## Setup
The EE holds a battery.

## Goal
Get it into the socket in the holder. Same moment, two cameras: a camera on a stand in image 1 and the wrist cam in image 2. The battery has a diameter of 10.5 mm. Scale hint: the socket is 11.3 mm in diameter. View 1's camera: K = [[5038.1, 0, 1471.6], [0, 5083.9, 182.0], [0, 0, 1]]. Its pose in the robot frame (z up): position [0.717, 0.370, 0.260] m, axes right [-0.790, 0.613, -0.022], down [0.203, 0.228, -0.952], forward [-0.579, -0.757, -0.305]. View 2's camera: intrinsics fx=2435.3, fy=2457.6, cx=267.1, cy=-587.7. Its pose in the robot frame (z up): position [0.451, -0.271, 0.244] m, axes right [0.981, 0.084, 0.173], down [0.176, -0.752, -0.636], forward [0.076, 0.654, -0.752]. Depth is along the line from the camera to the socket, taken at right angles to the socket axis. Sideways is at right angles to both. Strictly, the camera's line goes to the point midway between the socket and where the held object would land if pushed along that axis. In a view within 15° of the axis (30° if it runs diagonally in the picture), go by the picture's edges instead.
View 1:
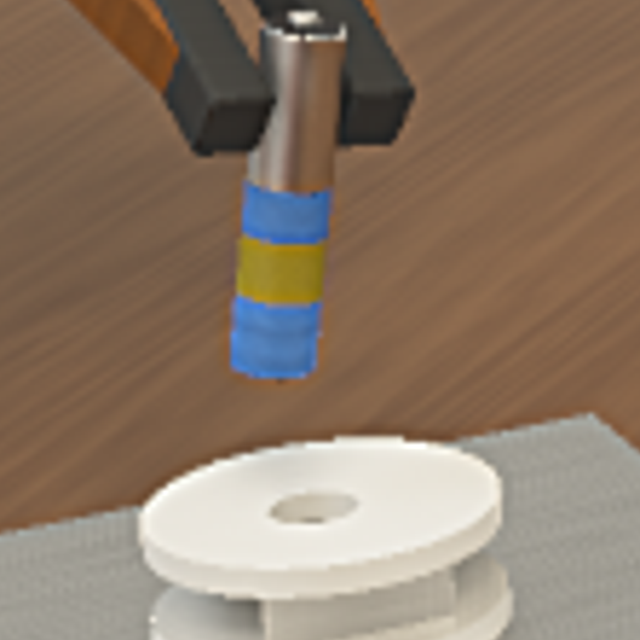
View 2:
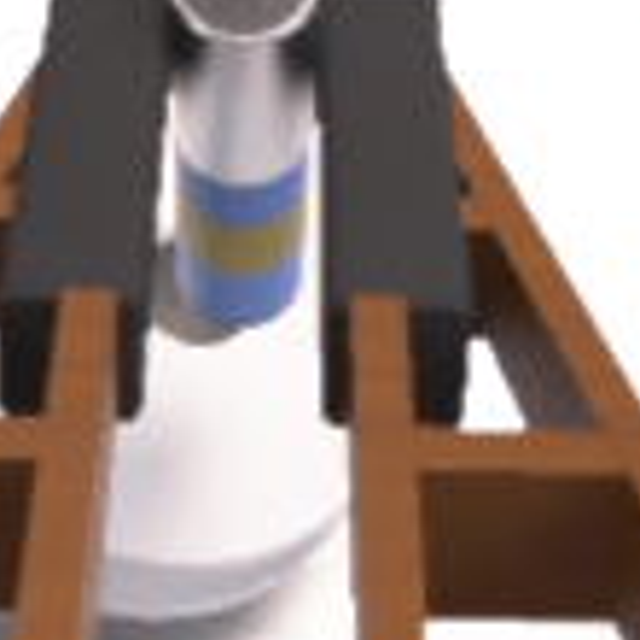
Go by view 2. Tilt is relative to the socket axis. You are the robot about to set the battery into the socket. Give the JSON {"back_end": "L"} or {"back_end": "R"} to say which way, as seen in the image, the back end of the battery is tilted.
{"back_end": "L"}

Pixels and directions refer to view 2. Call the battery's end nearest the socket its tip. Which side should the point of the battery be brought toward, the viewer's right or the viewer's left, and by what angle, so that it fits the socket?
The viewer's left, 10°

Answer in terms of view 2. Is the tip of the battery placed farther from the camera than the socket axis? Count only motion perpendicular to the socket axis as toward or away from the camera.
No

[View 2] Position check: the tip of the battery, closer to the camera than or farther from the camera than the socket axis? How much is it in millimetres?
Closer, 4.6 mm

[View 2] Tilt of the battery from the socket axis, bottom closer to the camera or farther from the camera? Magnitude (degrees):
Closer, 1°

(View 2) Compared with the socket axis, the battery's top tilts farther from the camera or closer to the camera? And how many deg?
Farther, 1°
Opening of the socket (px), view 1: (313, 507)
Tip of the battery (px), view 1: (272, 367)
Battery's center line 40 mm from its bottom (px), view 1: (301, 56)
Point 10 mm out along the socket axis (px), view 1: (306, 432)
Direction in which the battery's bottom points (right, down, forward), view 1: [-0.15, 0.96, 0.25]
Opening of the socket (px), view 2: (198, 282)
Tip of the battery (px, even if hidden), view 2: (241, 268)
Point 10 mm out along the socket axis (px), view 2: (216, 238)
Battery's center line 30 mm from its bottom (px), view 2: (243, 78)
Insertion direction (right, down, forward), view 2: [-0.17, 0.64, 0.75]
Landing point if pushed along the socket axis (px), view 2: (207, 344)
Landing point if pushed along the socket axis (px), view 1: (285, 498)

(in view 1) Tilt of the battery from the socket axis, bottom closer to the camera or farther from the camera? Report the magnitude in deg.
0°
